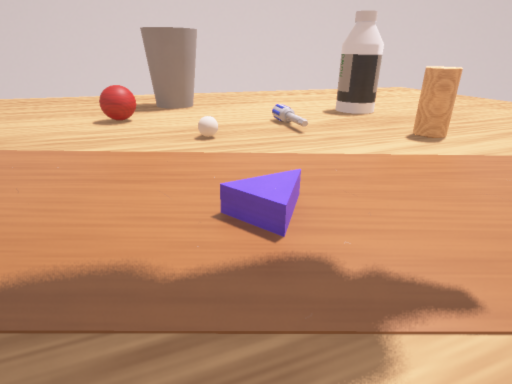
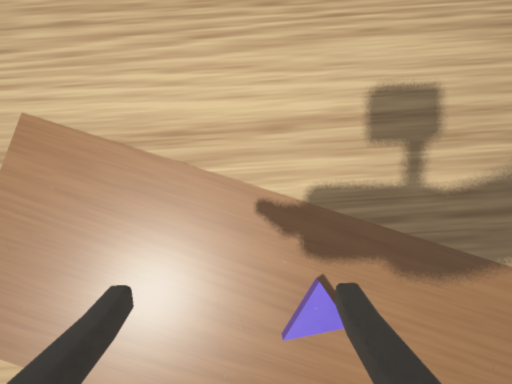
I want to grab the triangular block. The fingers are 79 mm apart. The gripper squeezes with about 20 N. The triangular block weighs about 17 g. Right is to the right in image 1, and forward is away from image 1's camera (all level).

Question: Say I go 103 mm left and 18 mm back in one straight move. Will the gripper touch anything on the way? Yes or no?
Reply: No
